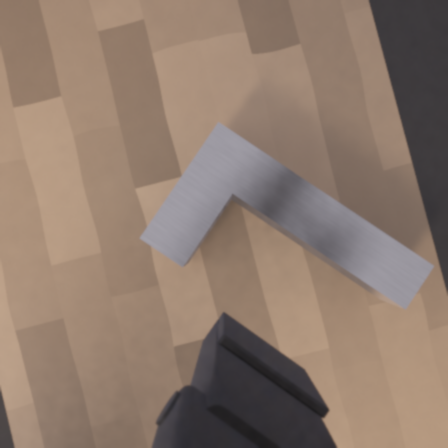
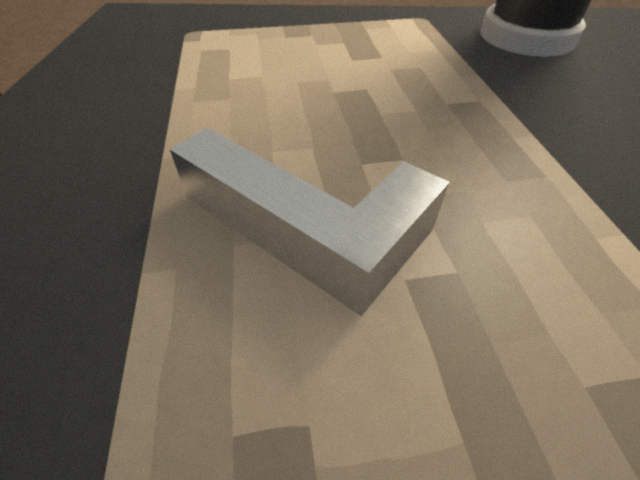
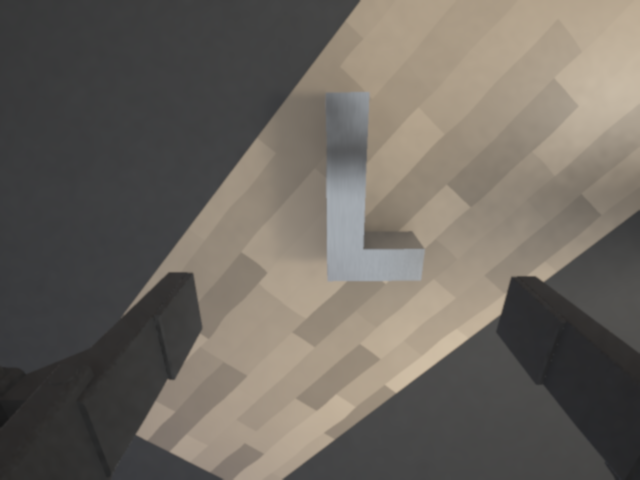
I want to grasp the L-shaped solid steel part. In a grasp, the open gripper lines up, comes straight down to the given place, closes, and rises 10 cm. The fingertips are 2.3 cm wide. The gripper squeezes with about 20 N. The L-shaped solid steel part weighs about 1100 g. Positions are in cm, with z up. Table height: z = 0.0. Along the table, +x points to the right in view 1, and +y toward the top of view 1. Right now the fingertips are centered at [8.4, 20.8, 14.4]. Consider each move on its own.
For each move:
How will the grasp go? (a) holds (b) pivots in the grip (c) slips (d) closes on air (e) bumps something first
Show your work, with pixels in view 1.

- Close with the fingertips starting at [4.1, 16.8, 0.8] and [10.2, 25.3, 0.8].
Open fingertips: [217, 276] and [327, 119]
Their height above the table: 0.8 cm
Way in: clear.
The fingers overlap it by 2.6 cm from their tips.
Width at the pads: 2.5 cm
Once gripped, the pads press on it head-on.
Weight: about 1100 g
Center of mass: [275, 217], 1.0 cm horizontally from the middle of where it's gripped
The pads can hold that.
Answer: a

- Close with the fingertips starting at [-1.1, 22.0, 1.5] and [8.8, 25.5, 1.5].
Open fingertips: [119, 178] and [305, 112]
Their height above the table: 1.5 cm
Way in: clear.
The fingers overlap it by 1.9 cm from their tips.
They meet a corner or a slope.
That's too steep for friction to hold.
Answer: c

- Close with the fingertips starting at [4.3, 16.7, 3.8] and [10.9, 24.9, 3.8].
Open fingertips: [221, 283] and [358, 111]
Their height above the table: 3.8 cm
Way in: clear.
Between the pads: nothing. They close 0.4 cm short of it.
Answer: d
